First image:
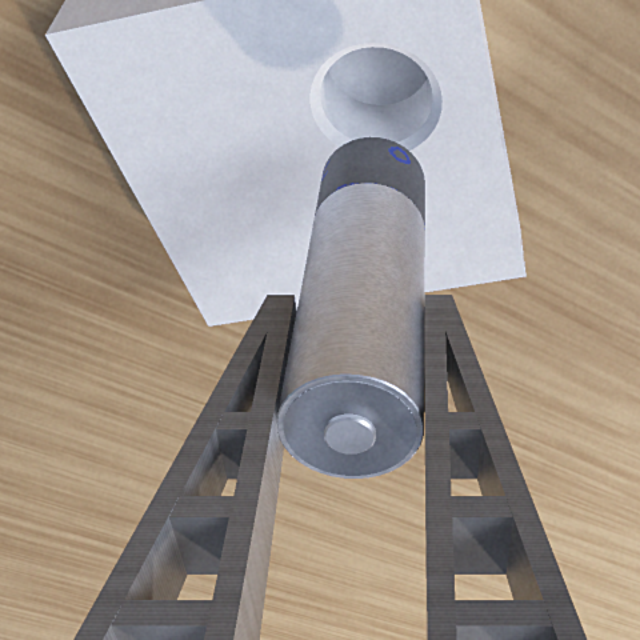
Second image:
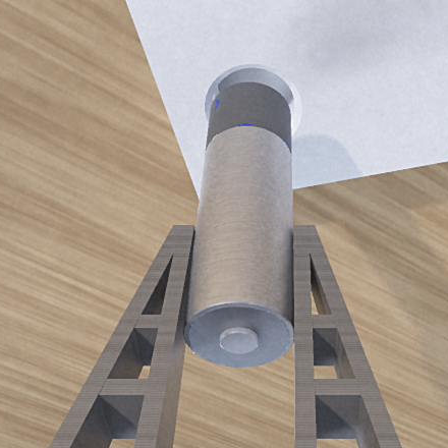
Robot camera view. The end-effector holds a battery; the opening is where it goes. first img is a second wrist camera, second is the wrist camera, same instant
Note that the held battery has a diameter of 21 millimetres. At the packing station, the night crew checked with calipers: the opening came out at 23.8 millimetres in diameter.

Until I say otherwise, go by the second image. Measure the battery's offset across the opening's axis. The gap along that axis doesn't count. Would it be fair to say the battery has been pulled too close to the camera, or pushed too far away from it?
pulled
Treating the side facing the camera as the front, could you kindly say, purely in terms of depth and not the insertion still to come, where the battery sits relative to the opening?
In front of it
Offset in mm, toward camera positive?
7.5 mm
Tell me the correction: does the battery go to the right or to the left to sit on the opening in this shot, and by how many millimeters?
To the right, 0.6 millimeters
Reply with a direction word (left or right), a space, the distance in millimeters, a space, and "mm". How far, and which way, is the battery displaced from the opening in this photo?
left 0.6 mm
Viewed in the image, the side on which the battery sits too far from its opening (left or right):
Left
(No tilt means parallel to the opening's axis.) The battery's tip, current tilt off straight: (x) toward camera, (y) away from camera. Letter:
x
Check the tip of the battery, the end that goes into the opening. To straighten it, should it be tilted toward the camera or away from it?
Away from it
